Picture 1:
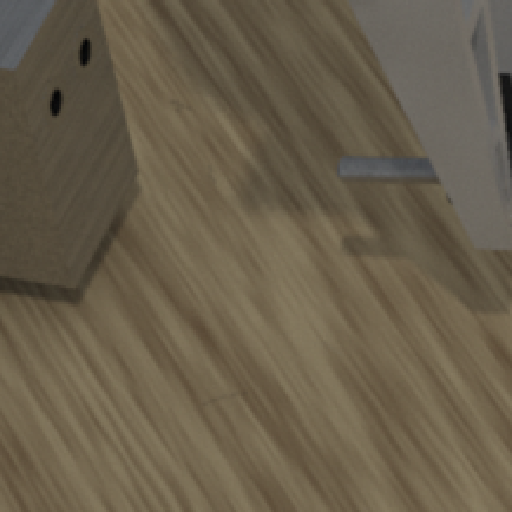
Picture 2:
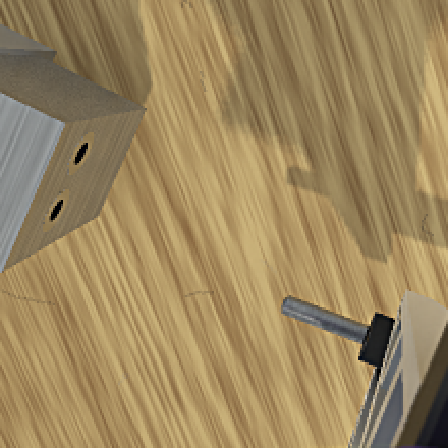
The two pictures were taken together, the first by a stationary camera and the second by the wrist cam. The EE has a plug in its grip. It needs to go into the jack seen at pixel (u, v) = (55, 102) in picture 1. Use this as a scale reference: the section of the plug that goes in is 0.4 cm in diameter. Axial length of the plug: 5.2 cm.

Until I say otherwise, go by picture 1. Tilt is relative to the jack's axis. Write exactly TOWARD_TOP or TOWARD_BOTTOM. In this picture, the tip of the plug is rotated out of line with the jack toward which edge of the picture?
TOWARD_BOTTOM
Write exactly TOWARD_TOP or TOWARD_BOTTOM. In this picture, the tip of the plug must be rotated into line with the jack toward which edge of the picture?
TOWARD_TOP
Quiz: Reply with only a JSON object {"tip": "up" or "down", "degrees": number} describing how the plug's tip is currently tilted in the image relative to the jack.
{"tip": "down", "degrees": 7}
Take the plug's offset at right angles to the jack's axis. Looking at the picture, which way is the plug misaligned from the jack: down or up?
Down
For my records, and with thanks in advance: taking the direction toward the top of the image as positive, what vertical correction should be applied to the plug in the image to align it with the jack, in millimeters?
+3.3 mm
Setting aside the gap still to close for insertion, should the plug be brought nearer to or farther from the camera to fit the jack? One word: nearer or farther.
nearer
